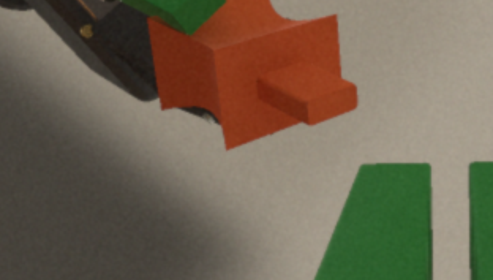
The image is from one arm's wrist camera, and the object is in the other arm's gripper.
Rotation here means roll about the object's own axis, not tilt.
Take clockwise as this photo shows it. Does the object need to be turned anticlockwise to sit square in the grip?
yes

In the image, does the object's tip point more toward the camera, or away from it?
toward

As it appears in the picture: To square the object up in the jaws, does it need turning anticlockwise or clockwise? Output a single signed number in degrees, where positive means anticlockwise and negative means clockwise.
30

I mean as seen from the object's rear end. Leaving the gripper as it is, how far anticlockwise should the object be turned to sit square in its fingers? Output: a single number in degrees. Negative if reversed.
-30

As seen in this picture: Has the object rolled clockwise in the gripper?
yes
